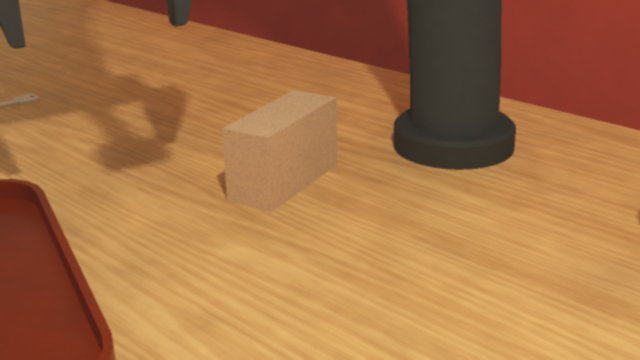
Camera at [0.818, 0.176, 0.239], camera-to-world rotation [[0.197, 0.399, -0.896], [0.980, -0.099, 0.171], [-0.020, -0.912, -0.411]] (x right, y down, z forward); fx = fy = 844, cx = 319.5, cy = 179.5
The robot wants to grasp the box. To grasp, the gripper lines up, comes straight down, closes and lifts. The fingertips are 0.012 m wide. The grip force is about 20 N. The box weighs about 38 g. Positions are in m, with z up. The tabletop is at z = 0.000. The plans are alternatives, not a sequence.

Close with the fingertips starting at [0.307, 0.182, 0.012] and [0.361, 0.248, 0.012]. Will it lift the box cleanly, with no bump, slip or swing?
No.

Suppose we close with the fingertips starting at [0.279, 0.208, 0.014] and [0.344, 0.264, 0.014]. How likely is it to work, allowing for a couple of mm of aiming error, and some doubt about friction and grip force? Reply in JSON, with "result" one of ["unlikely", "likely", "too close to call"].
{"result": "likely"}

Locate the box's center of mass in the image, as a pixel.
[283, 147]

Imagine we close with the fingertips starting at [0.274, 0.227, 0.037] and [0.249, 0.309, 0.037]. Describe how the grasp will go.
It slips out as the fingers close.
